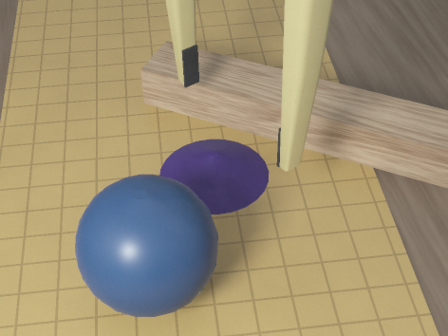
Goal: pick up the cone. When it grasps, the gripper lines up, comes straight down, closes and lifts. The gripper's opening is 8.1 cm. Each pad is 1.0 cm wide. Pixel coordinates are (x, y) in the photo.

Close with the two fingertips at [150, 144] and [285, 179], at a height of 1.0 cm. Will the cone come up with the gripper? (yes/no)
no
